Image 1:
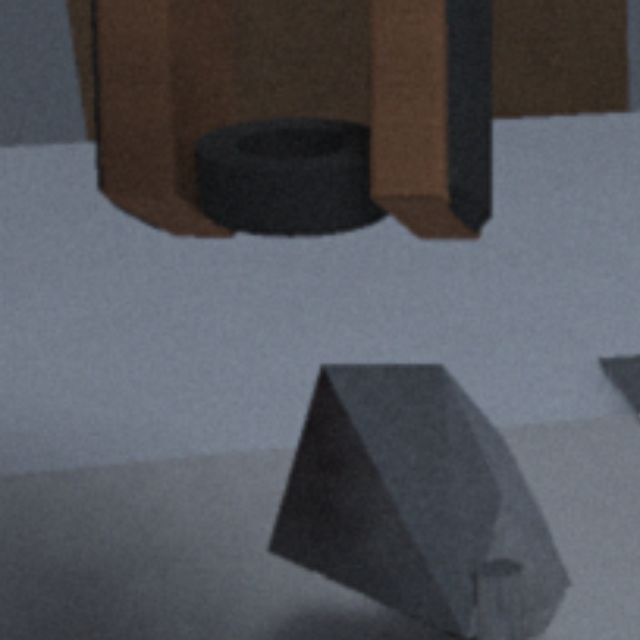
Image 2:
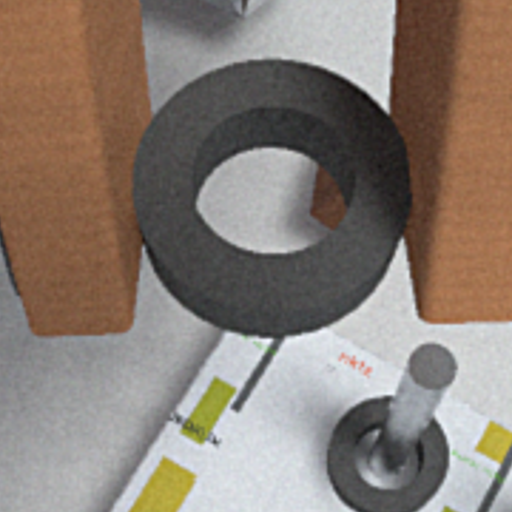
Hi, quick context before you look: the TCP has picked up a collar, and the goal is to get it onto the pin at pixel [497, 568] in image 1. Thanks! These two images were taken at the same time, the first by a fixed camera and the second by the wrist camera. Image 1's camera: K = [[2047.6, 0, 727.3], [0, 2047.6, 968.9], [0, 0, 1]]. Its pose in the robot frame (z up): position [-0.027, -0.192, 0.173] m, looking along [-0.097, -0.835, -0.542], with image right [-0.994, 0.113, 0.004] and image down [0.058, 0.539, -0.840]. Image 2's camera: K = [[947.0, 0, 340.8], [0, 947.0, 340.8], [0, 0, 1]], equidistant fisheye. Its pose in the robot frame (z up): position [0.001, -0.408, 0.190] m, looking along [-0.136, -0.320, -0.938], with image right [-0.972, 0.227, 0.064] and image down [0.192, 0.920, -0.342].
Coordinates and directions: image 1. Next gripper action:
Tilt the collar's top 4° farther from the camera, pivoting on its lower end. Move the collar 20 mm right and 4 mm closer to the camera. Then guide it straight on.
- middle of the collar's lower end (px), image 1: (299, 208)
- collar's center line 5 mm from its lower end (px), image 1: (294, 164)
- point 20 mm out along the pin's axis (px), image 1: (488, 413)
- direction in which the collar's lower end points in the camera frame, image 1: [-0.03, 0.80, 0.60]
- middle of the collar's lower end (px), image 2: (270, 214)
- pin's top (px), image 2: (432, 366)
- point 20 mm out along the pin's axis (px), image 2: (460, 309)
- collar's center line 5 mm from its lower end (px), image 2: (272, 189)
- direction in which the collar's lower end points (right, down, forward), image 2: [-0.09, 0.28, 0.96]
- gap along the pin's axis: 44 mm
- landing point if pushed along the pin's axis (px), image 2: (272, 374)
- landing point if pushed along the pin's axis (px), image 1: (336, 565)
